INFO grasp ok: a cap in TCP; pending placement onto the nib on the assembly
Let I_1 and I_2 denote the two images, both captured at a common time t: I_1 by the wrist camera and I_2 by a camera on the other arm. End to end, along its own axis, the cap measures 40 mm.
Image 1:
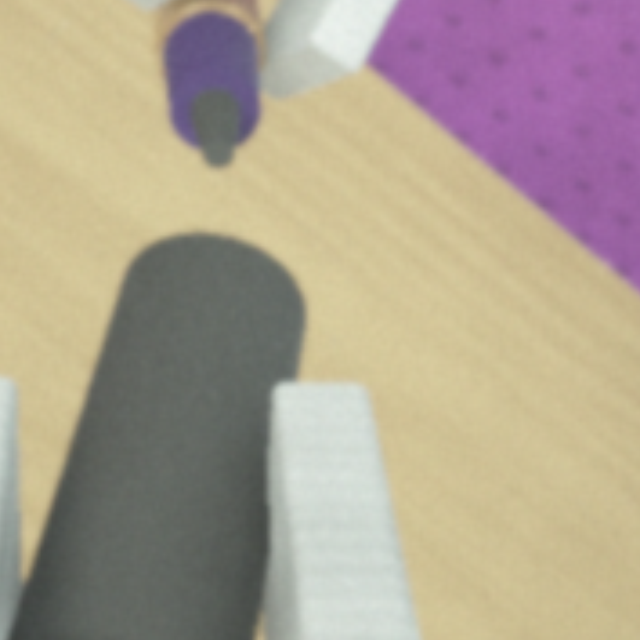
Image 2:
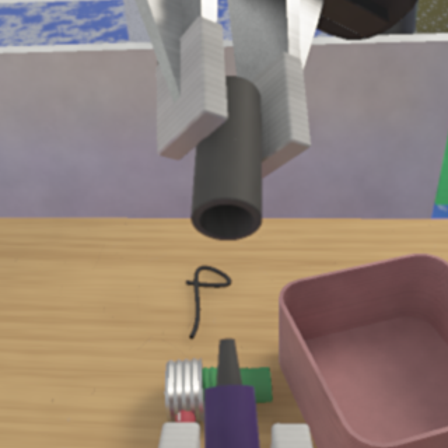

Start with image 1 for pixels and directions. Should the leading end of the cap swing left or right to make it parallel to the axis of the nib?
Left

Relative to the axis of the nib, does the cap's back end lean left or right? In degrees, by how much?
Left, 11.8°

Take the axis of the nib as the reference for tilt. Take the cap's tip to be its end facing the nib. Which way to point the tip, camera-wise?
Away from the camera.

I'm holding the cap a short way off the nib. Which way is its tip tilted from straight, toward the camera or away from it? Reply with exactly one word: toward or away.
toward

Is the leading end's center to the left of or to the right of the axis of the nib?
Left

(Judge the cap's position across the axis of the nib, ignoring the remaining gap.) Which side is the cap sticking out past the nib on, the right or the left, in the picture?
left

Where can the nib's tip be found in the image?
(218, 154)

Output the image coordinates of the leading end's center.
(213, 304)

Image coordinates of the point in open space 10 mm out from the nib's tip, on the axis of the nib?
(222, 202)

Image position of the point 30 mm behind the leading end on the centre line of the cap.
(144, 591)

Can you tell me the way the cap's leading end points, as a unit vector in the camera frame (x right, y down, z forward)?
[0.23, -0.51, 0.83]

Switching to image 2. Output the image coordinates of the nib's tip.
(227, 339)

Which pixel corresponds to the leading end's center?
(226, 221)

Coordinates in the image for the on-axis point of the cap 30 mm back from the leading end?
(229, 126)

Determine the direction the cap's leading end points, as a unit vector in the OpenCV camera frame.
[-0.03, 0.85, -0.53]

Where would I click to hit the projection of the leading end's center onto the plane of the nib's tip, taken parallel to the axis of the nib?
(232, 340)

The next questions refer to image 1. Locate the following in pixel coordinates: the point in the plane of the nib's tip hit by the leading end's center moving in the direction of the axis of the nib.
(204, 155)

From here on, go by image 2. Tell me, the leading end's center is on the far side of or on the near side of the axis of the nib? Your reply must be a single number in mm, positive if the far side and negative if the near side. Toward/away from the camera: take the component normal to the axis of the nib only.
+1.0

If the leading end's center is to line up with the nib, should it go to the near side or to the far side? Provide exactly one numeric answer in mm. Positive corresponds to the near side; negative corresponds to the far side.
+1.0
